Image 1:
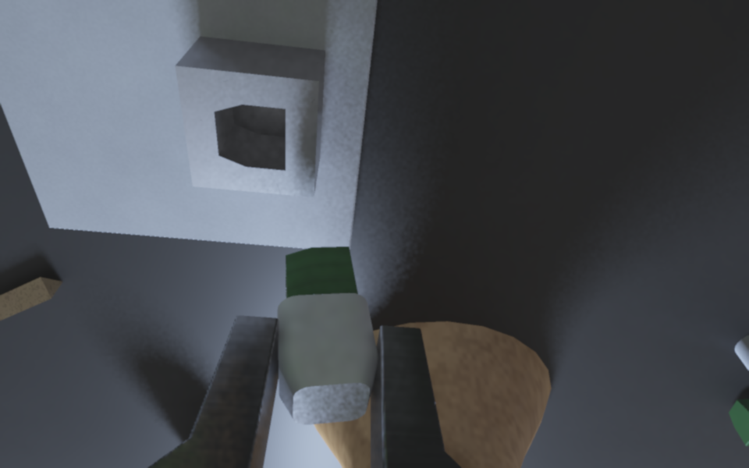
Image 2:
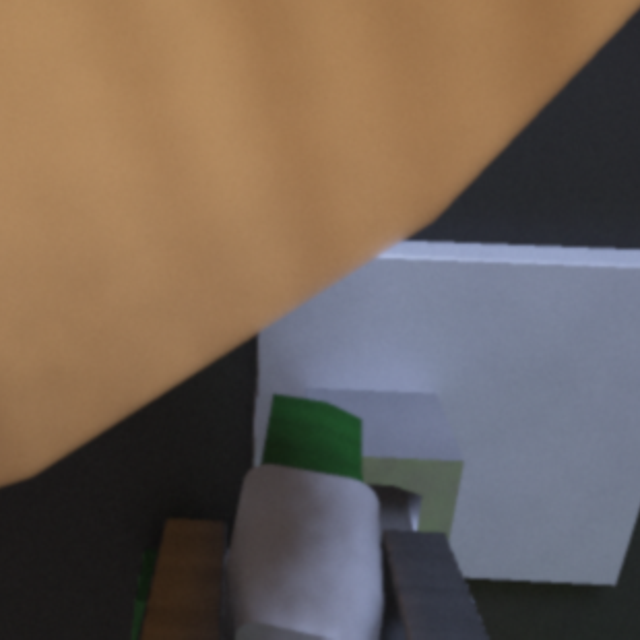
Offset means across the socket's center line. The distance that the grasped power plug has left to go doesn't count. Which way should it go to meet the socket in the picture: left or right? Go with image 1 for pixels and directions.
Left
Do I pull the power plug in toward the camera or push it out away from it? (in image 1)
Pull it in toward the camera, 26 mm.
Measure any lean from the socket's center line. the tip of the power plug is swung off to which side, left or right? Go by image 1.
left
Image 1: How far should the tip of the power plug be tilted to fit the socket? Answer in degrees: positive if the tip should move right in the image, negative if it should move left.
+9°
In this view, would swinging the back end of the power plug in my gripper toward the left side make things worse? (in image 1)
No
